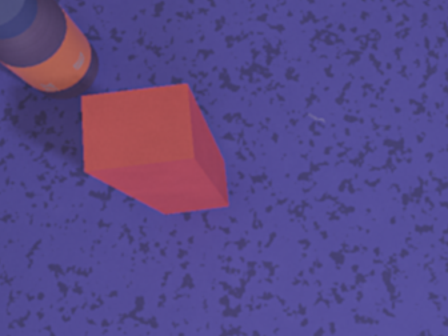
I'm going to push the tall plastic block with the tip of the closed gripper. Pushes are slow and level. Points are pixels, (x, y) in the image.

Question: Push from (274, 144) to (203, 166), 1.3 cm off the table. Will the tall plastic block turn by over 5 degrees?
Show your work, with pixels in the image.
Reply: In the image, it goes mostly left.
The center of mass is at (173, 164). Projected to the push's height, it's at (191, 183).
The push's line passes above the center of mass.
Pushing left, above the center of mass, turns it counterclockwise.
Answer: Yes
